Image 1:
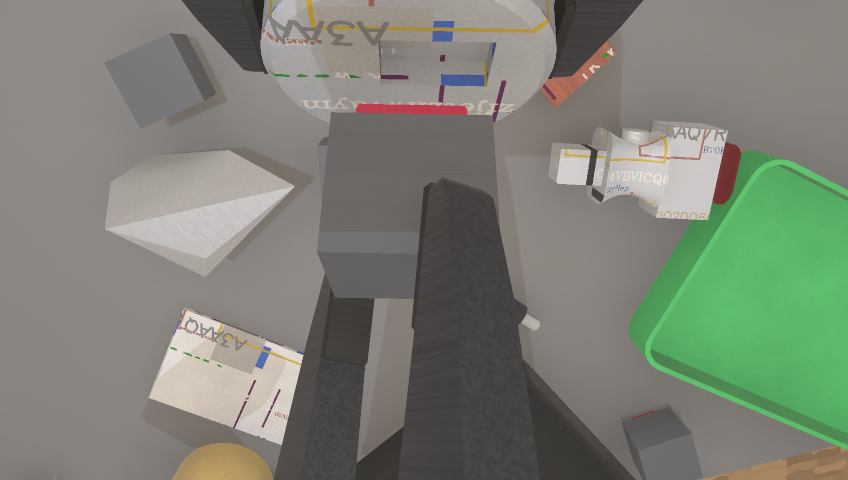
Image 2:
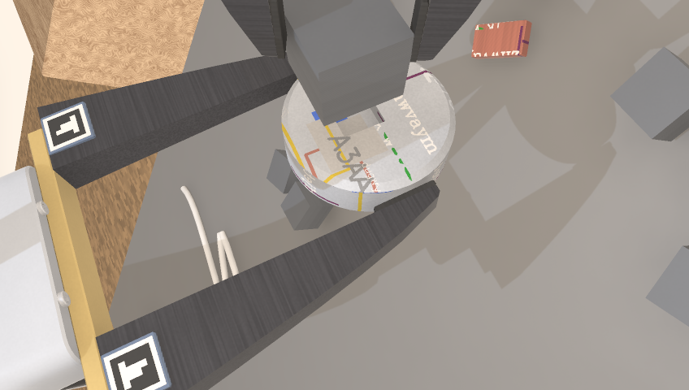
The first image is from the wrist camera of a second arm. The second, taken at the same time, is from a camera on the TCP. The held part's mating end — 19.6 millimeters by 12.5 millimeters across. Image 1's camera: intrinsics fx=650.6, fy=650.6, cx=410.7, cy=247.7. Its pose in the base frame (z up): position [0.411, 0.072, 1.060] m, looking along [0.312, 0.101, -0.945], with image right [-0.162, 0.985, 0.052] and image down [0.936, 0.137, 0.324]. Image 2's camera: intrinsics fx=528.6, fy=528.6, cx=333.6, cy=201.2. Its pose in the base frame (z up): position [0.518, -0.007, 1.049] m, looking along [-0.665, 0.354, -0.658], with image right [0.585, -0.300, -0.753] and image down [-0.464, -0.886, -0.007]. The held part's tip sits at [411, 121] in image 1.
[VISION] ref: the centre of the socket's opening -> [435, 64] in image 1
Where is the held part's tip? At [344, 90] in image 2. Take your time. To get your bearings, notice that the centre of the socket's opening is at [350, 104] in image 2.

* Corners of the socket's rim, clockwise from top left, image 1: [378, 40], [496, 42], [486, 86], [380, 84]
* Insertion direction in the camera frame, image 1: [0.01, -0.95, 0.31]
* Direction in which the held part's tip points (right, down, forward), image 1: [0.02, -0.95, 0.33]
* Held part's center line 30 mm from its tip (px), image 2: [343, 17]
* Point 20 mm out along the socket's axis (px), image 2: [351, 64]
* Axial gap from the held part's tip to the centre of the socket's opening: 15 mm
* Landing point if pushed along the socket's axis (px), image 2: [344, 119]
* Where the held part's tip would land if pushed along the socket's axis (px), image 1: [412, 50]

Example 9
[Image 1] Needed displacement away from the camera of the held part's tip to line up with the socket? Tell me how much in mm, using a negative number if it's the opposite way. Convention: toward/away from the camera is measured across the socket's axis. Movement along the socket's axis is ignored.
5

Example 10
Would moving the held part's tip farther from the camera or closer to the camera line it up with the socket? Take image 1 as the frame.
Farther

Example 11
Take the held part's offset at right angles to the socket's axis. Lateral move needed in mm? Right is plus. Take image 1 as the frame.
5 mm

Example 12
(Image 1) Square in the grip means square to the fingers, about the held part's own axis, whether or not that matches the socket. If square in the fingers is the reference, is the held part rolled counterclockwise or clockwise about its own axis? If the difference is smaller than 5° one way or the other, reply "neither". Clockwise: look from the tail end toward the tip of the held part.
Counterclockwise

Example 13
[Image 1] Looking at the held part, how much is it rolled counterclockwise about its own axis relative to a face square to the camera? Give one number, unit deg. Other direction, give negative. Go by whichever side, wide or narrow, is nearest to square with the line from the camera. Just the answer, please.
0

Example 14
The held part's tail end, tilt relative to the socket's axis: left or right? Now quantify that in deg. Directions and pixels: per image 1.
0°
